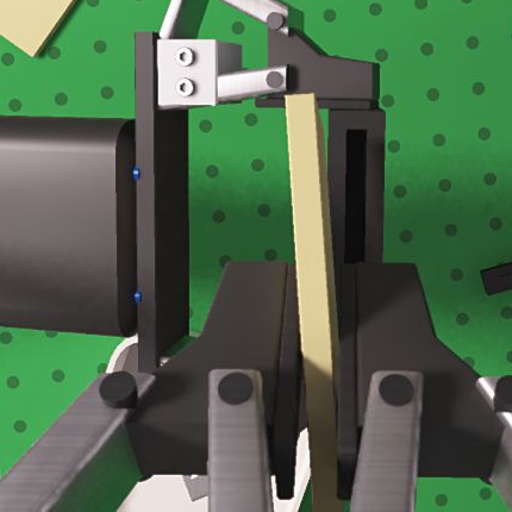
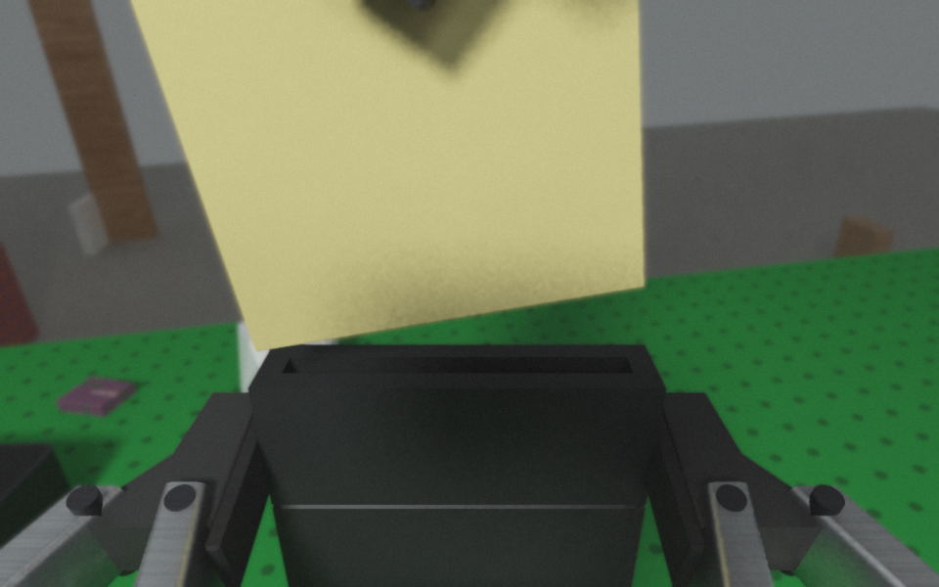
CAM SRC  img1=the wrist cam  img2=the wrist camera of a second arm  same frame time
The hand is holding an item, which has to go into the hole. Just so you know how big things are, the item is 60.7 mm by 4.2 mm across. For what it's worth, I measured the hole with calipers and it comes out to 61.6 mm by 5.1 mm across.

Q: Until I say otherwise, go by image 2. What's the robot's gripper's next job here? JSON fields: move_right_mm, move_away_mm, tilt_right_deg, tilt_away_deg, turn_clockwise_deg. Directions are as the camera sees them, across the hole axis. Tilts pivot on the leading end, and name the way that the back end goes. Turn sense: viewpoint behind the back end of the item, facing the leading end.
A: {"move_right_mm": 1.2, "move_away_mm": 7.1, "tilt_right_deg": 8, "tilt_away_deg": -1, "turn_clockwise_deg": 5}
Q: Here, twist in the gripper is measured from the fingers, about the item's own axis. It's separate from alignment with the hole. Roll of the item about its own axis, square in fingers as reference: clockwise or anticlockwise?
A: anticlockwise
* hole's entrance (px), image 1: (354, 252)
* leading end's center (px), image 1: (324, 263)
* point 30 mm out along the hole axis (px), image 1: (356, 286)
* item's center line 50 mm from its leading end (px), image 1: (317, 294)
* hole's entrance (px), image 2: (458, 365)
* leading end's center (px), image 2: (450, 313)
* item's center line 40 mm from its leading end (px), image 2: (400, 41)
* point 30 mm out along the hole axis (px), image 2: (455, 204)
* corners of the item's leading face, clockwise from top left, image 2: (262, 338), (635, 276), (644, 287), (256, 352)
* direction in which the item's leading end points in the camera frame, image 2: [0.14, 0.89, 0.43]
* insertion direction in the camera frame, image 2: [0.00, 0.90, 0.44]
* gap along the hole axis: 14.4 mm
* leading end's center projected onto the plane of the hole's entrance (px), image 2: (451, 388)
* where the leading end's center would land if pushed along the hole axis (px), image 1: (326, 248)
